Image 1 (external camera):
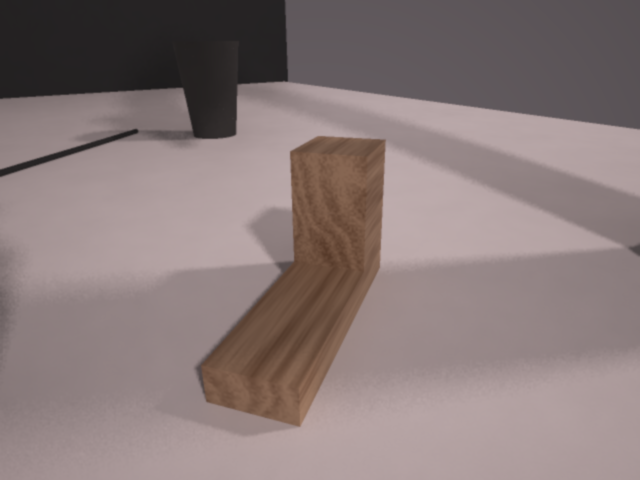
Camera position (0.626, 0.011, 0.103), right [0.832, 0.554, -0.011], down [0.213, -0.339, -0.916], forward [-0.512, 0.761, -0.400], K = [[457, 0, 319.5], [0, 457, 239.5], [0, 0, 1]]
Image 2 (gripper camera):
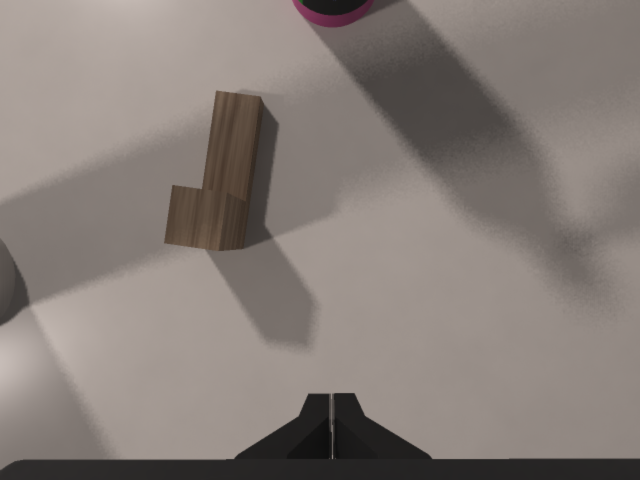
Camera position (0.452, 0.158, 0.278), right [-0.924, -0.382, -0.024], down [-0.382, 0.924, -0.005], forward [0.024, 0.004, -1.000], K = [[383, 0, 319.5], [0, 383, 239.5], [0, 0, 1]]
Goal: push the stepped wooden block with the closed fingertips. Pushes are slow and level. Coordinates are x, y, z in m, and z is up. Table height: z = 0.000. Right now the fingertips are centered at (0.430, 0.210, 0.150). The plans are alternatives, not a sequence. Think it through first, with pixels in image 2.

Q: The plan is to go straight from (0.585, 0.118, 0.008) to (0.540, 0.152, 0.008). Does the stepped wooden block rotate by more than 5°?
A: Center of mass: (219, 195)
Path: (178, 119) to (217, 187)
Looking along the push, its line passes 0.001 m right of the center of mass.
The fingertip meets that side 52° from head-on, so it slides along it, and the force ends up left of the center of mass.
That turns it clockwise.
Answer: Yes.

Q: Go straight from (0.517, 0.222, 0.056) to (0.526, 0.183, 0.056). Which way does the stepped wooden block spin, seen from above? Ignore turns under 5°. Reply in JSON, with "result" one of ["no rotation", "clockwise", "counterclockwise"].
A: Center of mass: (219, 195)
Path: (184, 301) to (195, 234)
The line of the push goes through the center of mass.
That leaves almost no lever to turn it.
Answer: {"result": "no rotation"}

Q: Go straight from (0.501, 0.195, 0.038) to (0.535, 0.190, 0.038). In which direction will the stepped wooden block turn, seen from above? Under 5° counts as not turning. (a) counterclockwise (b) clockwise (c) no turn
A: Center of mass: (219, 195)
Path: (234, 266) to (189, 239)
Looking along the push, its line passes 0.033 m left of the center of mass.
Pushing on the left turns it clockwise.
Answer: b
